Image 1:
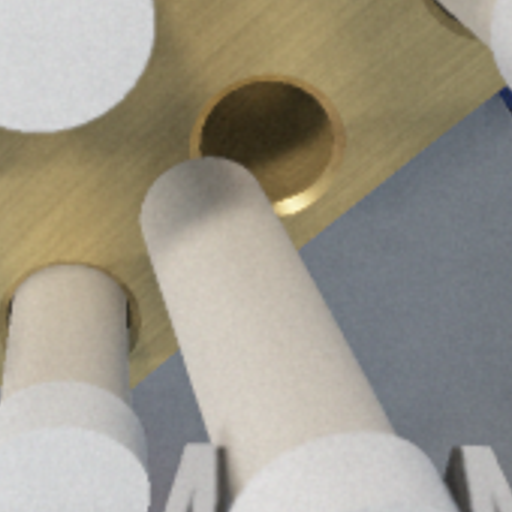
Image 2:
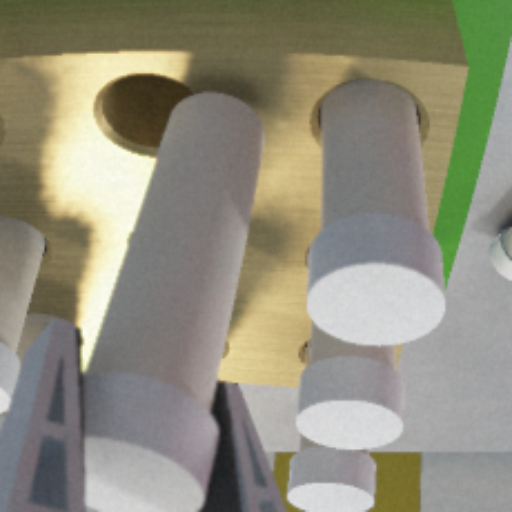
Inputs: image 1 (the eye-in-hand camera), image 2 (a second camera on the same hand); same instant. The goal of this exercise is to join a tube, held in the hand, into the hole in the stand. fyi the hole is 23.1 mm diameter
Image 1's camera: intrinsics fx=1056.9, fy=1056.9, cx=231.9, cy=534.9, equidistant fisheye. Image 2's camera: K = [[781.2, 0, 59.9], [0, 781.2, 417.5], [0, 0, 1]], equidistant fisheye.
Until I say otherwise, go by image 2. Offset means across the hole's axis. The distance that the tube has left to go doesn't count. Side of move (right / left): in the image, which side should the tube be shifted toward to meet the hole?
Left
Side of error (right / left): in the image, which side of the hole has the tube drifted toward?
Right
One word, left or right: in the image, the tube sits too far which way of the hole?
right
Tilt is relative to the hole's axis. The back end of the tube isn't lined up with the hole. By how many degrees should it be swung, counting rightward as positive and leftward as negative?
+5°
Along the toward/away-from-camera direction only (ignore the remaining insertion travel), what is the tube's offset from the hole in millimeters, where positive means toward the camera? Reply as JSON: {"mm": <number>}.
{"mm": 3}
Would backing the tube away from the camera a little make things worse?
No
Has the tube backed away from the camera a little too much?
No
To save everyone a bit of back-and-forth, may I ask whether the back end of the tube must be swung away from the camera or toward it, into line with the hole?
Away
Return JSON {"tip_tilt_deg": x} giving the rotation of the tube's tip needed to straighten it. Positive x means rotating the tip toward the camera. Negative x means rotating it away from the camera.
{"tip_tilt_deg": 5}
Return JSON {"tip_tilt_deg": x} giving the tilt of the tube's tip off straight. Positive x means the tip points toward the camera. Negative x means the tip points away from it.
{"tip_tilt_deg": -5}
